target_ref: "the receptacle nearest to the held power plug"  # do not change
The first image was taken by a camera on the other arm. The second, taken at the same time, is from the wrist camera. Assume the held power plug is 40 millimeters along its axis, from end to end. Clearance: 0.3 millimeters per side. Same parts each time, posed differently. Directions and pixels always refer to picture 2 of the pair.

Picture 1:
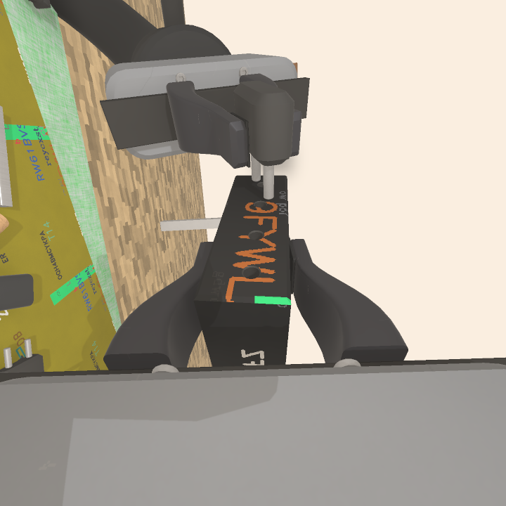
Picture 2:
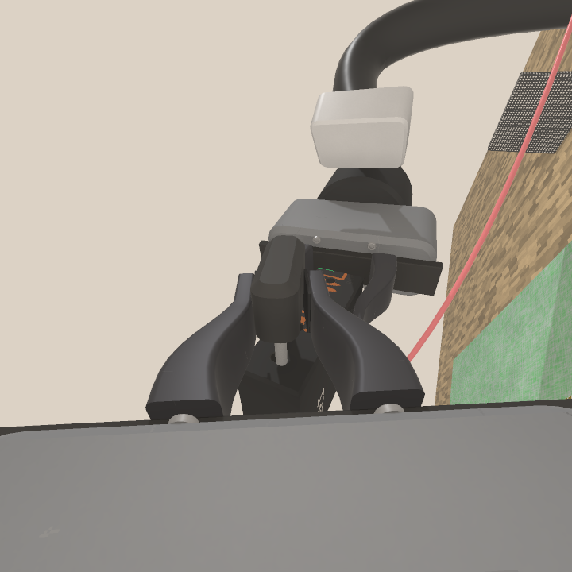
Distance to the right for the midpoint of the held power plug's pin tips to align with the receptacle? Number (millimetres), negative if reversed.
1.5
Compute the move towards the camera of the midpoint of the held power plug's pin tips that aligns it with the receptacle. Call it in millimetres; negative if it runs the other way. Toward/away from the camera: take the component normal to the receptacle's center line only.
-2.7
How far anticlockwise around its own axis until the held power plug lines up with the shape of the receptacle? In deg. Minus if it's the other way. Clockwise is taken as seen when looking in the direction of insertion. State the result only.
-21
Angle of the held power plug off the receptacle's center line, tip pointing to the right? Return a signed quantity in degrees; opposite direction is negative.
0

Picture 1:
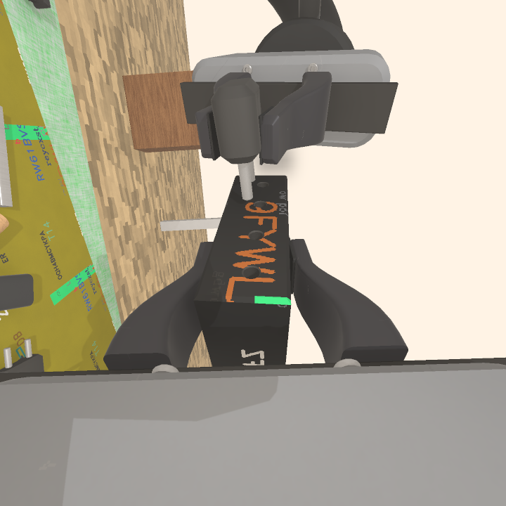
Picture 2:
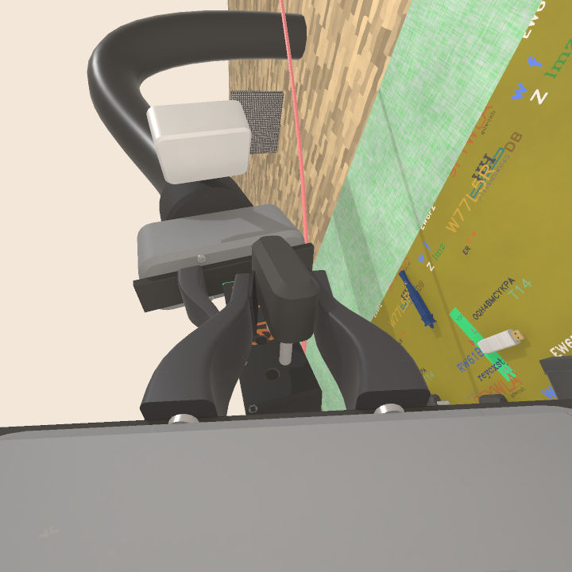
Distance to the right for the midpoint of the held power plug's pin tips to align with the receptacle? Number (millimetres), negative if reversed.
-4.9
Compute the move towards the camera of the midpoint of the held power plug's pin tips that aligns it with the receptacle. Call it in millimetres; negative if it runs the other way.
2.9
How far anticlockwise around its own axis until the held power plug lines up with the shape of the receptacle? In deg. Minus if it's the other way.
-2
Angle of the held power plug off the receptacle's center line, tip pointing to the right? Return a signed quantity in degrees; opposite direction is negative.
-5
